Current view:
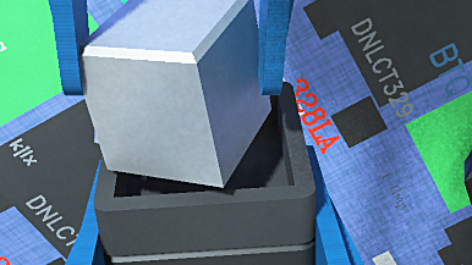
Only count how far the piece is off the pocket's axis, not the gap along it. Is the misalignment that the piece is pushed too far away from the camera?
No
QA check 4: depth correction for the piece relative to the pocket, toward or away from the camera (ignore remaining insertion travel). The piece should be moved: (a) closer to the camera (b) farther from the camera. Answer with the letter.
b
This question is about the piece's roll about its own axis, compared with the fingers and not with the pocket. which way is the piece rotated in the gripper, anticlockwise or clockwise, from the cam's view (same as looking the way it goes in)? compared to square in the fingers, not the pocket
clockwise
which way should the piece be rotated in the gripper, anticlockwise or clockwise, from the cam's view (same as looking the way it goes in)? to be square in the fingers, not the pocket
anticlockwise
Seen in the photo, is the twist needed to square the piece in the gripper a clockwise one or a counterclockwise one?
It's a counterclockwise twist.
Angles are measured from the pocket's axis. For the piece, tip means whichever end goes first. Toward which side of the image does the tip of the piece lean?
Right
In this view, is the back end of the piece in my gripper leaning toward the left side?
Yes
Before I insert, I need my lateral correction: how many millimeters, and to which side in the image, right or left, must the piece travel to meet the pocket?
1.6 mm, right
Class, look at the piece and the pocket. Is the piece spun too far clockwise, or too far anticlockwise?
clockwise
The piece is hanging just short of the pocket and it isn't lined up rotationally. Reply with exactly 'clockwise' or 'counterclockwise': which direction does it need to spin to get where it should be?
counterclockwise
